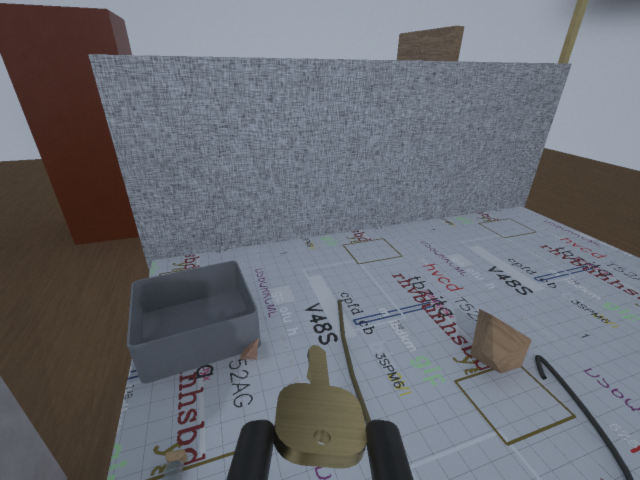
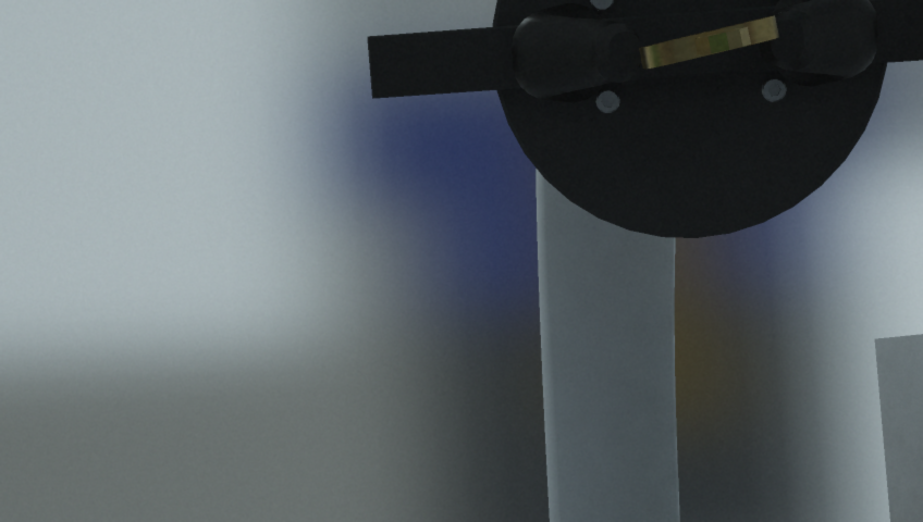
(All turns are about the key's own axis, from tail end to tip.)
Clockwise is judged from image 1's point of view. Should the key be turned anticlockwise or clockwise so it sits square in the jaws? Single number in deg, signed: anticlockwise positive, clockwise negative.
+9
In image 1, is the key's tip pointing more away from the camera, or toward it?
away
